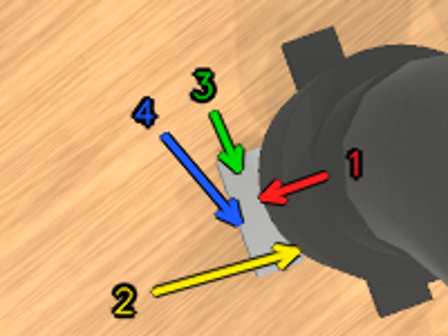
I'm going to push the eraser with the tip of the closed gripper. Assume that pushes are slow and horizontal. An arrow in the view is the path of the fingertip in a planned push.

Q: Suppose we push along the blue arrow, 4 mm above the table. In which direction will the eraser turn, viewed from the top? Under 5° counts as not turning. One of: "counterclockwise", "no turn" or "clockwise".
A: no turn
